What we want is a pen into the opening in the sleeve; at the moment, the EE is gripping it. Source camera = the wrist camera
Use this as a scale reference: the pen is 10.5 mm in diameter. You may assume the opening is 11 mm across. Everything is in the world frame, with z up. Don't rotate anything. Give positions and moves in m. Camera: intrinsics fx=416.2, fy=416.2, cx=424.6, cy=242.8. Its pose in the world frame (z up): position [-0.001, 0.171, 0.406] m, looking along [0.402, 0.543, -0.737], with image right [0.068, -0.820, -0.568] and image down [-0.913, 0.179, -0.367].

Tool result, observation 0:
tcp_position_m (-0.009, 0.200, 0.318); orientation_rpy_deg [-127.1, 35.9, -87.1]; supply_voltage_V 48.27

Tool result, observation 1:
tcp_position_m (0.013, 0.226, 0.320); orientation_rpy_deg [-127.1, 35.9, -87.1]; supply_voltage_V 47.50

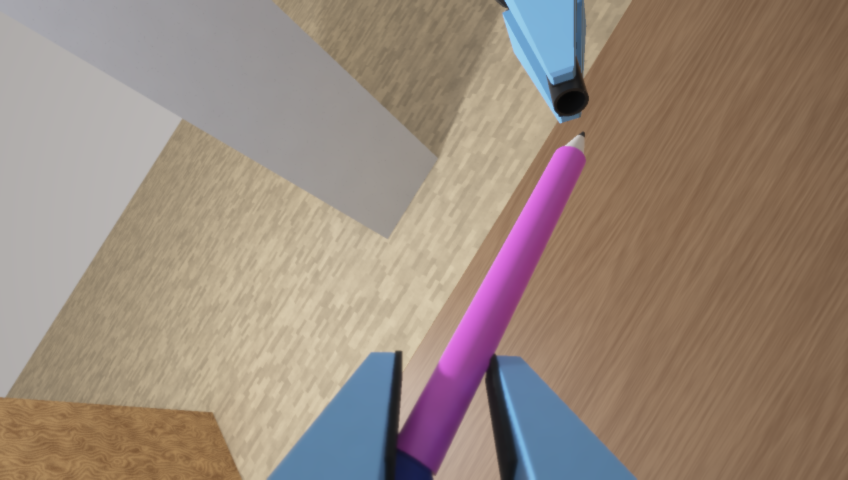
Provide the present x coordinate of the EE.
0.013 m
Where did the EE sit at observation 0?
(-0.009, 0.200, 0.318)
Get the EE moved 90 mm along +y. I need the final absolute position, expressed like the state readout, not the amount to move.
(0.013, 0.316, 0.320)
